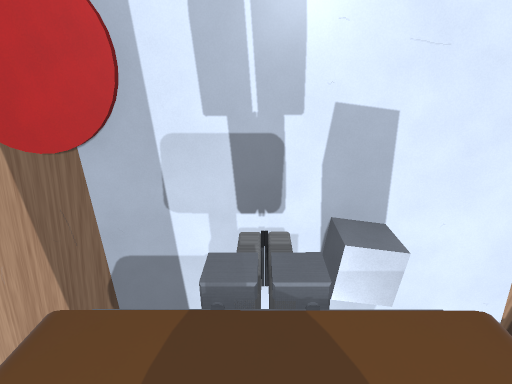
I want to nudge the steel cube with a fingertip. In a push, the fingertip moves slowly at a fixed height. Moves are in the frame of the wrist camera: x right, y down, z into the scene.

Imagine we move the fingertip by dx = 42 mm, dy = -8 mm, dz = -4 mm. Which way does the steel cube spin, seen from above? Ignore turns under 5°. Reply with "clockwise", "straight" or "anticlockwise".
clockwise

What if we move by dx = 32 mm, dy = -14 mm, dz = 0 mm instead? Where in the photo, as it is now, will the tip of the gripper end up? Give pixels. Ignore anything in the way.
[322, 223]

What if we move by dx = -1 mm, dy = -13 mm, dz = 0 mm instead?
[263, 225]

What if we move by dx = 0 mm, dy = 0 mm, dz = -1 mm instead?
[264, 249]

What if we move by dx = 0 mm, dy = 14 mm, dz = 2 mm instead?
[264, 272]
